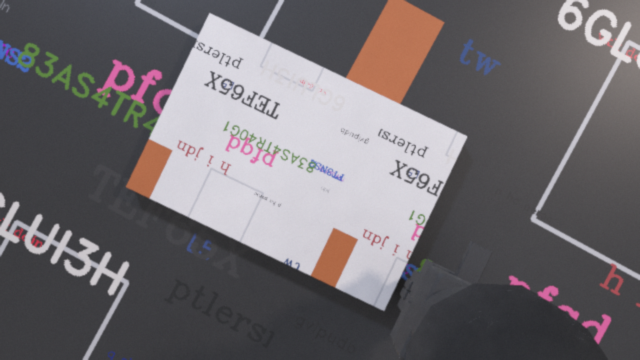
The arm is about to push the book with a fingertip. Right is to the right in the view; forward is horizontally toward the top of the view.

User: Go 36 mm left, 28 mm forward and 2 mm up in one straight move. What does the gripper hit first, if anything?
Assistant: The book
